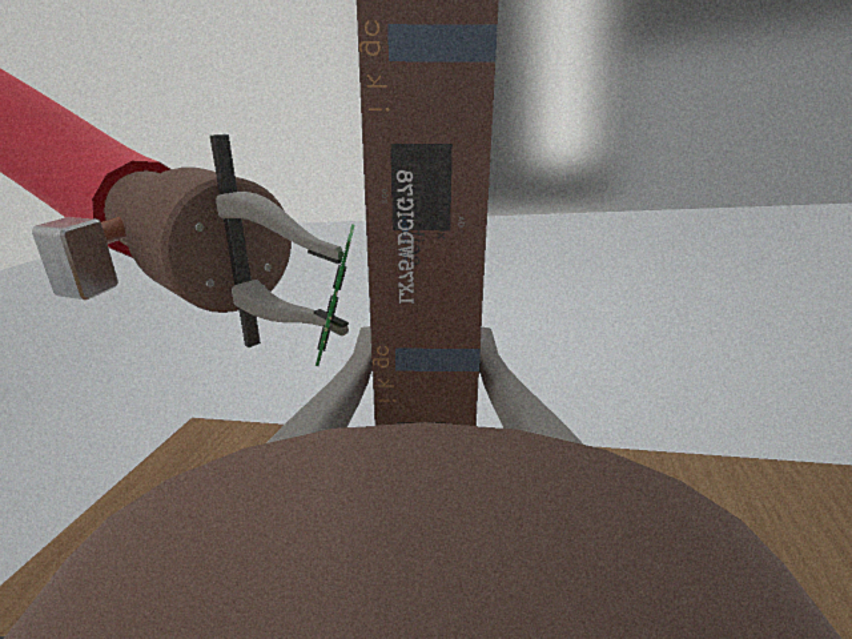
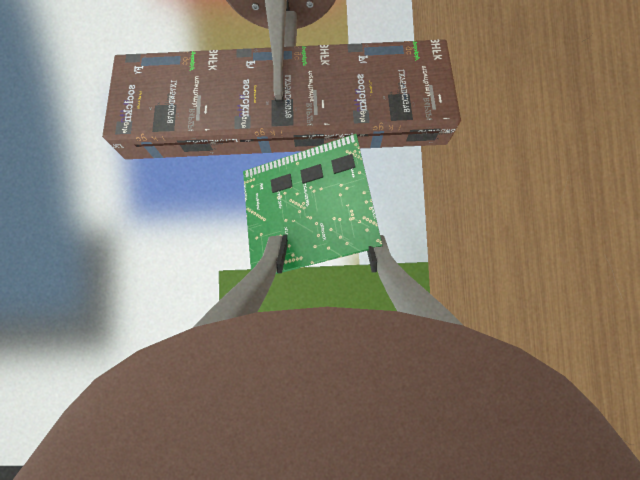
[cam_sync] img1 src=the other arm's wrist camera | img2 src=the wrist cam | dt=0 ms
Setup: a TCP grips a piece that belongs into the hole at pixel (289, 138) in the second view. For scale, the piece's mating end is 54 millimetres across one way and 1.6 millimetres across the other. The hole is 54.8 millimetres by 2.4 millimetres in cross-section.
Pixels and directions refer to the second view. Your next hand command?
Swing the piece's back end 6 degrees to the left and 7 degrees further from the camera, pivoting on its leading end. Turn it 17 degrees clockwise, as seen from its back end. Move the piece 4.2 mm to the left and 34.0 mm further from the camera. Then push it straight in.

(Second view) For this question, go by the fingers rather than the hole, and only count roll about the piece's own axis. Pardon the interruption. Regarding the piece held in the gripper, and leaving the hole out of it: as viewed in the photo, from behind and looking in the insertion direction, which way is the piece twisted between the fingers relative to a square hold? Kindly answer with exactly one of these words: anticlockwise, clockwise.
anticlockwise

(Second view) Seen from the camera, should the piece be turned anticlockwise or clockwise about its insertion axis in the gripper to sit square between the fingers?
Clockwise
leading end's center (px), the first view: (332, 305)
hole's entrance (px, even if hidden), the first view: (414, 320)
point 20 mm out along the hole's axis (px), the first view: (416, 299)
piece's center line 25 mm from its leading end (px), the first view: (336, 290)
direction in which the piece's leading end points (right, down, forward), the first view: [0.11, 0.29, -0.95]
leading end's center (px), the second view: (298, 153)
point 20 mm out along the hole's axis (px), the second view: (289, 171)
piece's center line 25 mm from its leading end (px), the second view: (305, 202)
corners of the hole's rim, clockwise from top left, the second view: (239, 139), (338, 135), (338, 137), (240, 142)
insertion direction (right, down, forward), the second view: [-0.04, -0.95, 0.30]
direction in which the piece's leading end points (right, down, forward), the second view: [-0.15, -0.90, 0.40]
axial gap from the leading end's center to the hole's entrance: 29.3 mm
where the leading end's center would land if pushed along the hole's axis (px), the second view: (296, 98)
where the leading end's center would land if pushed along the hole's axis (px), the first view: (317, 337)
